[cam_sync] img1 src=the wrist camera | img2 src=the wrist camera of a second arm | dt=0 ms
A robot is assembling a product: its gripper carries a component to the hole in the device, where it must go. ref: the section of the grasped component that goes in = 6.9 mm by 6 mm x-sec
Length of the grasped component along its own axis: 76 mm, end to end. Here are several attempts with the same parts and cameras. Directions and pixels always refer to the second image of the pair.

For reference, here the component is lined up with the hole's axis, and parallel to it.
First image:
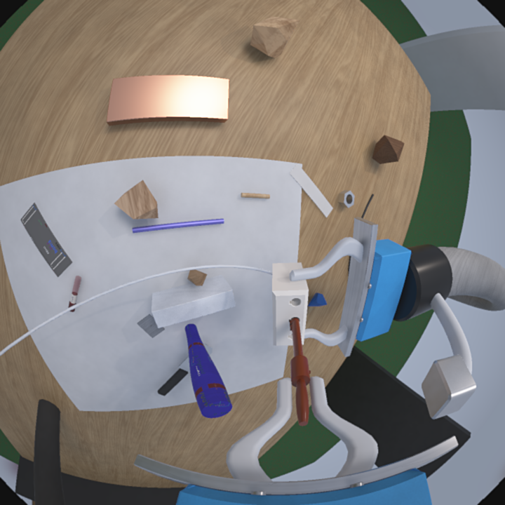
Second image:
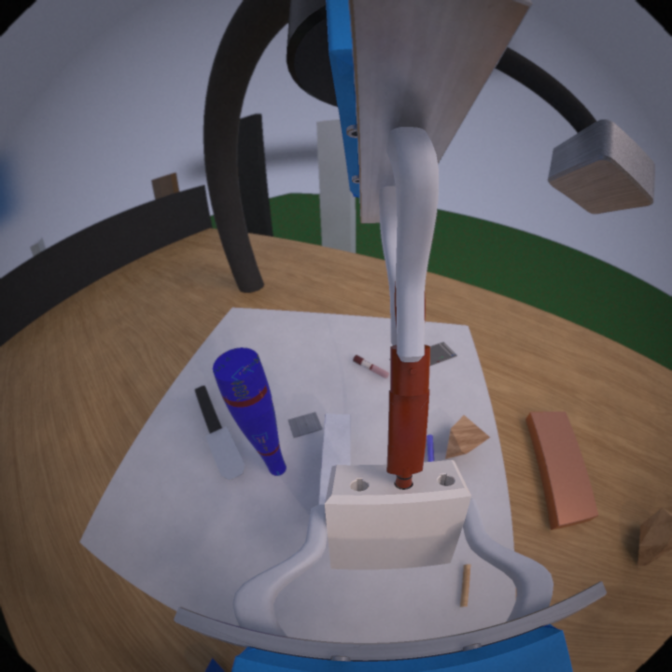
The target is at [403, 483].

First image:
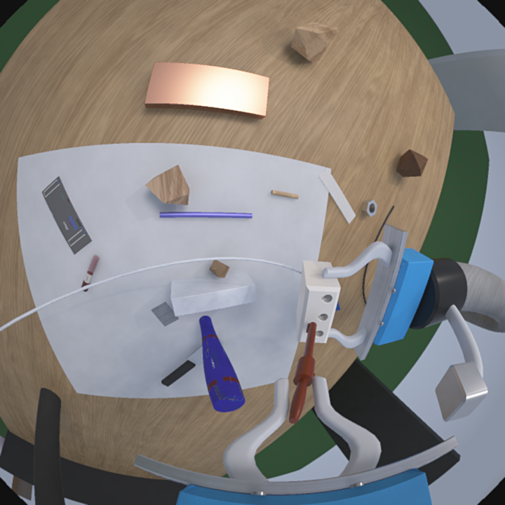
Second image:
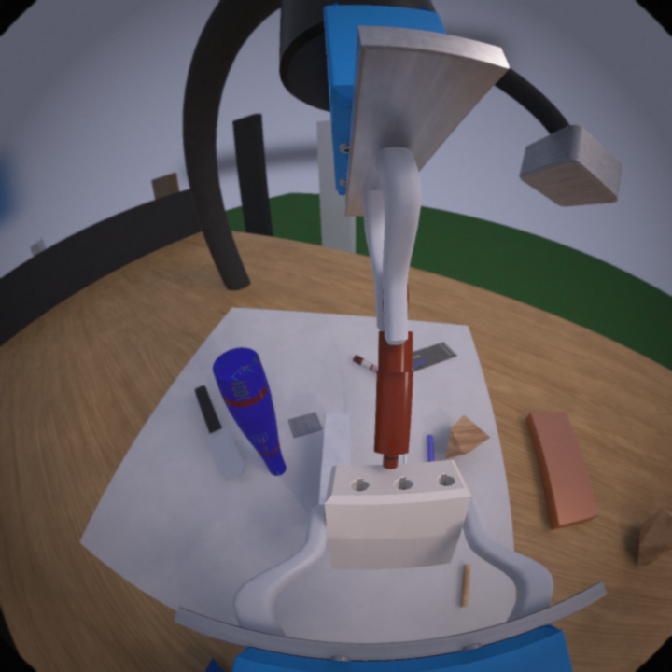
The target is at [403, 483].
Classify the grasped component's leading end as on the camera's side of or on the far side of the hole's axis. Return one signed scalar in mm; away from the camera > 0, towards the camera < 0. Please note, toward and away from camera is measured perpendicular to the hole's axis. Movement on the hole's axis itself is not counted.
+6.5
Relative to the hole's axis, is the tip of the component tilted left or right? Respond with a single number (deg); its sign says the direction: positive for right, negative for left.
-1
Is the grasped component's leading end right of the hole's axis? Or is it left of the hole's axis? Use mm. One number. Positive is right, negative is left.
-5.6
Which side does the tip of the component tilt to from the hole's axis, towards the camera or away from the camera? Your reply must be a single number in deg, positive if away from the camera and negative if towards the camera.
-10
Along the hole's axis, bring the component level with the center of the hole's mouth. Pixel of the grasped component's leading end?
[389, 473]

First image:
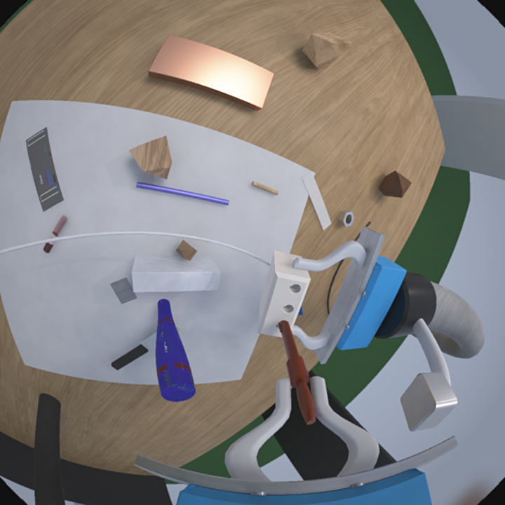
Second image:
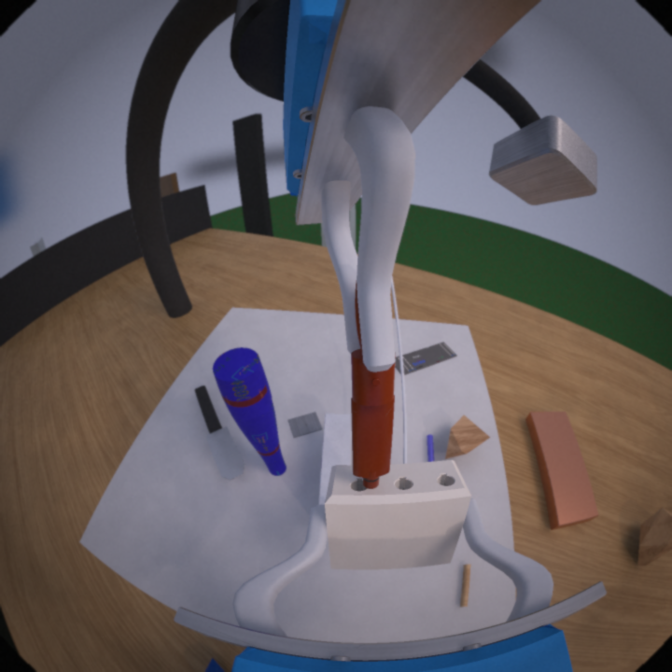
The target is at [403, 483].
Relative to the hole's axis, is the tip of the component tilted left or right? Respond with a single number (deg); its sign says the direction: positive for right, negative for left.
-1
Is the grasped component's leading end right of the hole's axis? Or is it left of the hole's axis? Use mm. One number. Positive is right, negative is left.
-12.0
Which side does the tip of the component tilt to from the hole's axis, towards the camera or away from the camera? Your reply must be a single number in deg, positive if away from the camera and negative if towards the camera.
+8
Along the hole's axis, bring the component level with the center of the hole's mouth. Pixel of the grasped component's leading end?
[370, 484]
